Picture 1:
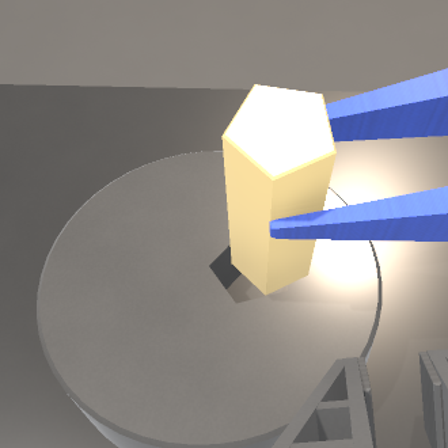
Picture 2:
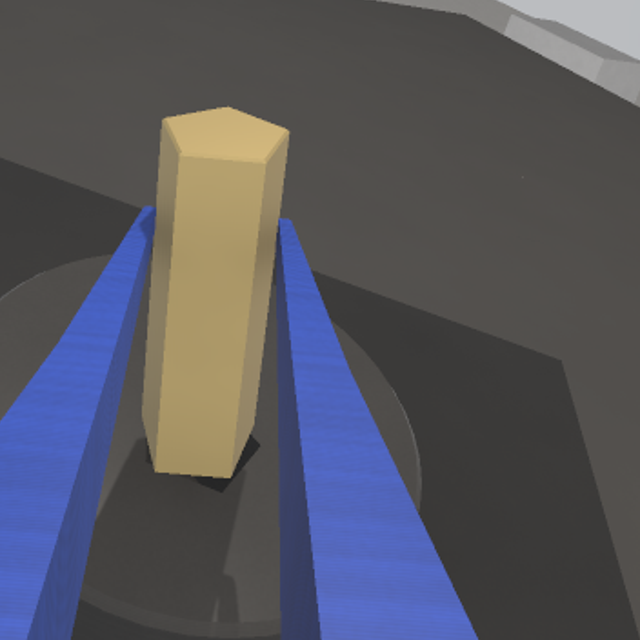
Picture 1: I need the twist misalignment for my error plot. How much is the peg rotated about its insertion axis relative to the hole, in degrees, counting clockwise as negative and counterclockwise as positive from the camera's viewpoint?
12°

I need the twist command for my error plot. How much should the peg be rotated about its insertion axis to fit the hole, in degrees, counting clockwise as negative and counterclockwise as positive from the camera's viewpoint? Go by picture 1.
-12°

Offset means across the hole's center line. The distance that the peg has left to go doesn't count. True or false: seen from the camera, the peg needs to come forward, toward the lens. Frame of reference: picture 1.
False

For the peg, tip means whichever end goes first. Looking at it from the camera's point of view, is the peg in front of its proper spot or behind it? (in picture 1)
front

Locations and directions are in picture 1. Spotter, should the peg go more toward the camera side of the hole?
No

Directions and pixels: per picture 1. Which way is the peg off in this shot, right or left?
It's off to the right.

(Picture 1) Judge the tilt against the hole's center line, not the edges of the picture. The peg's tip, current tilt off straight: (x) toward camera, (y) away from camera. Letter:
y

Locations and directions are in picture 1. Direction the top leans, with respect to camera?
Toward the camera.

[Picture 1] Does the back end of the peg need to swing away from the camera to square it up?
Yes

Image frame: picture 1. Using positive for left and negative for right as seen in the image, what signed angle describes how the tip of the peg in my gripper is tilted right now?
2°
